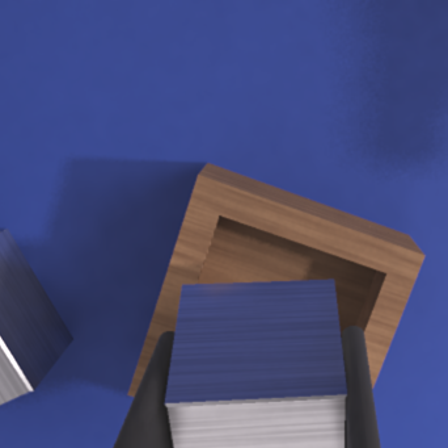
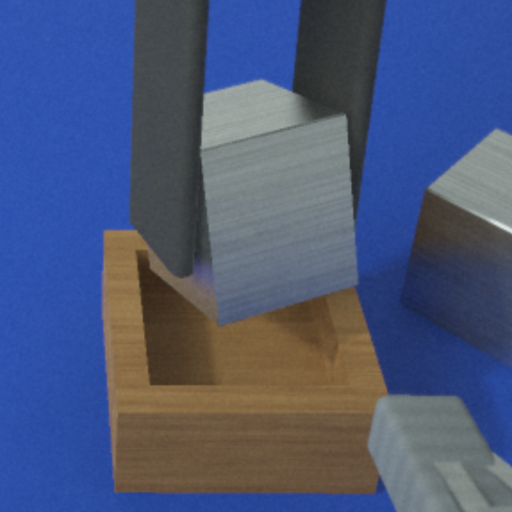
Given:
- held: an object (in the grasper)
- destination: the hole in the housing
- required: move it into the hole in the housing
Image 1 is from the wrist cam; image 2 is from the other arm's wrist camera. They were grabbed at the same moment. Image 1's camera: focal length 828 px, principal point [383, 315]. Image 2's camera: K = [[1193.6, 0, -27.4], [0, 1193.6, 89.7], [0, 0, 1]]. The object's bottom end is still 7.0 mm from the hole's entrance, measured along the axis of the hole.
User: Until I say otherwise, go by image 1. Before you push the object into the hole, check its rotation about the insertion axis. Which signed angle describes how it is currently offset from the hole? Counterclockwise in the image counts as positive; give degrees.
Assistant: +21°
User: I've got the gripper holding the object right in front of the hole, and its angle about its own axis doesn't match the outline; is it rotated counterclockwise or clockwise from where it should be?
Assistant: It's rotated 21° counterclockwise from where it should be.
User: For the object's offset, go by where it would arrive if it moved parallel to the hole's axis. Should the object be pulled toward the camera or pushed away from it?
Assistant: pulled
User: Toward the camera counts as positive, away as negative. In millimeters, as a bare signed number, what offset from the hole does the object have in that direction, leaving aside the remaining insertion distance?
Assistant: -1
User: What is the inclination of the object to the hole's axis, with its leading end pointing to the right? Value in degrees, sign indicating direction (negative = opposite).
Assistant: -1
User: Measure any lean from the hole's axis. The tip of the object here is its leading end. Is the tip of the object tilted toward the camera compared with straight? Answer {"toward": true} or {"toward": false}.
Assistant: {"toward": true}
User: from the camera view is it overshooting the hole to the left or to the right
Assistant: to the left
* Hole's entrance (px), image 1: [276, 325]
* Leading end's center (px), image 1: [262, 340]
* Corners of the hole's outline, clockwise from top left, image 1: [219, 215], [387, 273], [328, 426], [165, 377]
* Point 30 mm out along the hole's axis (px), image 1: [275, 383]
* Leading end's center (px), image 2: [250, 278]
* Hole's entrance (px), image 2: [235, 313]
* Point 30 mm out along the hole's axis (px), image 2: [251, 177]
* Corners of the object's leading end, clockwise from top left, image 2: [150, 270], [276, 235], [358, 286], [219, 328]
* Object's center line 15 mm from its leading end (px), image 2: [241, 195]
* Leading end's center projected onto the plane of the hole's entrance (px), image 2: [246, 307]
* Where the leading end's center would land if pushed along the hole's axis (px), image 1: [263, 328]
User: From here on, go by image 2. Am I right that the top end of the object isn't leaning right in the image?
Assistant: Yes
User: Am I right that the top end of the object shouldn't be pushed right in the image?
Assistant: No
